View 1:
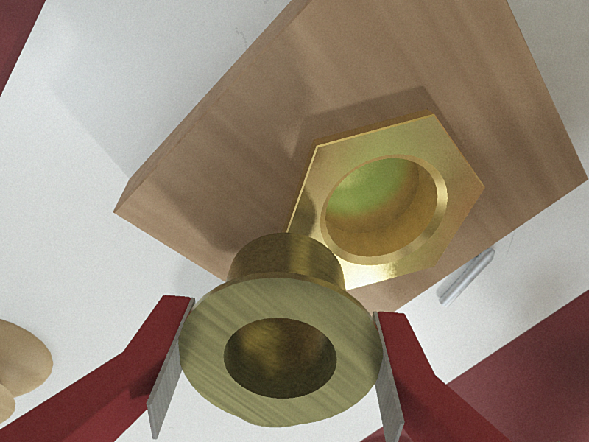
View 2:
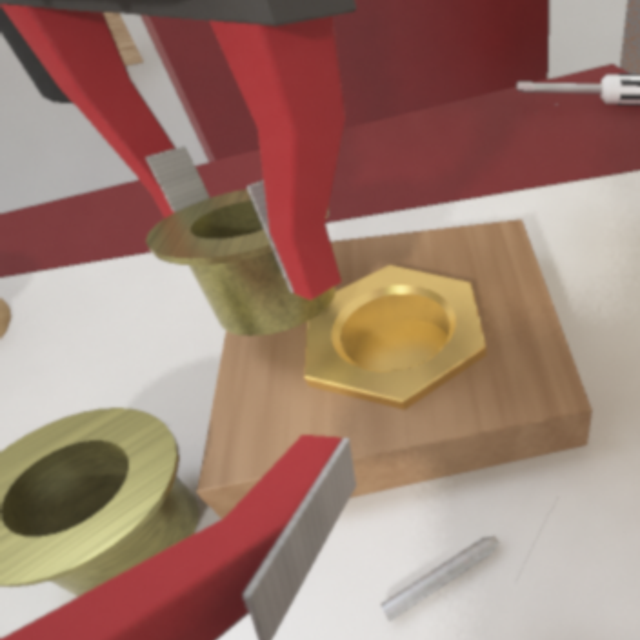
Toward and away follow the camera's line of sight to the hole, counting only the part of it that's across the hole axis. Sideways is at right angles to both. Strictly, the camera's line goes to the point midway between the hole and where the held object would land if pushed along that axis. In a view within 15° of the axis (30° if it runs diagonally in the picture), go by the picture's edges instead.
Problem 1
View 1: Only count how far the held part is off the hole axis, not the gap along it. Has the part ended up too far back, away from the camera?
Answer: Yes

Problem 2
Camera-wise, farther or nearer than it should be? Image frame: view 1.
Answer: Farther

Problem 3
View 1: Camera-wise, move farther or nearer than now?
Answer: Nearer

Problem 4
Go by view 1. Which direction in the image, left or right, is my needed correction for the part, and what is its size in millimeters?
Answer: Right, 33 mm

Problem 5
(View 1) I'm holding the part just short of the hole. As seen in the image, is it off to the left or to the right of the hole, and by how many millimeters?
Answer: To the left, 33 mm

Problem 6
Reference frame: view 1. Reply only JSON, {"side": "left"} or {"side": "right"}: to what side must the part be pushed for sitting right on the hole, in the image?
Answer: {"side": "right"}

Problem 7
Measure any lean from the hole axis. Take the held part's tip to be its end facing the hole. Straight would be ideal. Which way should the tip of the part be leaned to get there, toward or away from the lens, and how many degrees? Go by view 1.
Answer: Toward the lens, 9°

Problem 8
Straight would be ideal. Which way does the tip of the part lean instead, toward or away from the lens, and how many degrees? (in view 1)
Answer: Away from the lens, 9°

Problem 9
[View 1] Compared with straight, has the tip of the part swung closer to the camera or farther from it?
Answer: farther

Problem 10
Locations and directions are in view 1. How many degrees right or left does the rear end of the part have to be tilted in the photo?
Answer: 7° right.

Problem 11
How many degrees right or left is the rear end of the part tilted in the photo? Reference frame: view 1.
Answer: 7° left.
